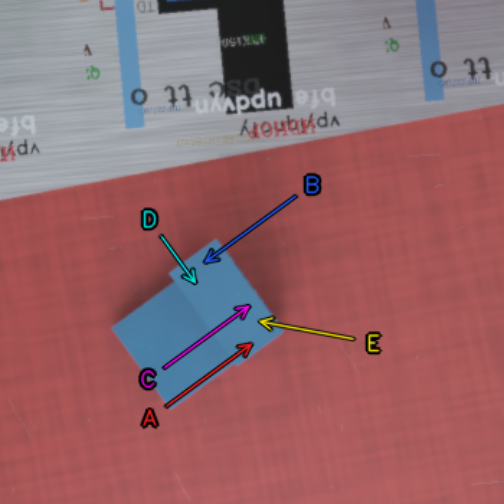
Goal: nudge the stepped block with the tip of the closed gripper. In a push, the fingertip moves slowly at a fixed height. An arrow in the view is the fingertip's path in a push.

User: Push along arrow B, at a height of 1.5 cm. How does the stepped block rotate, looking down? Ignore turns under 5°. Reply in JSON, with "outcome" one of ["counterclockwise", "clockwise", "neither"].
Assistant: {"outcome": "counterclockwise"}
